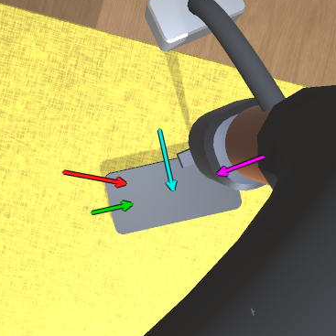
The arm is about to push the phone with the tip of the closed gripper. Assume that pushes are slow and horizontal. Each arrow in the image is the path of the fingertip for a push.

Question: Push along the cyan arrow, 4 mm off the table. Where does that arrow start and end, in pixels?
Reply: From (159, 130) to (172, 189)

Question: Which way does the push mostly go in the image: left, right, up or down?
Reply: down

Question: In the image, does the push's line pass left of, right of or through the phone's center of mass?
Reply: Through it

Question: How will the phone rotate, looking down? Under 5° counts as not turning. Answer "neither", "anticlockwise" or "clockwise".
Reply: neither
